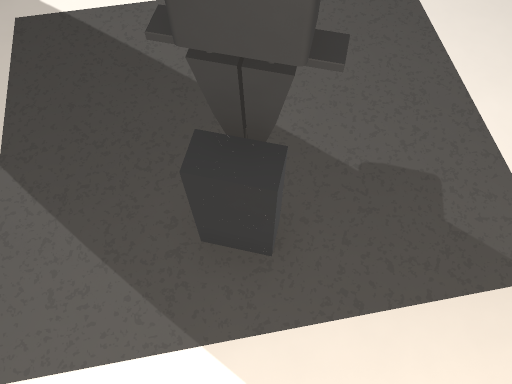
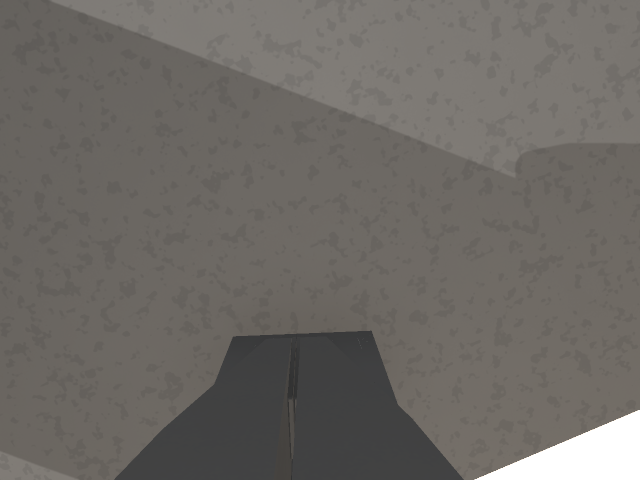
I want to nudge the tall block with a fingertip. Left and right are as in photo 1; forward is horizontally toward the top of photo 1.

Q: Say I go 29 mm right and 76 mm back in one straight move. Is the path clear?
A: No
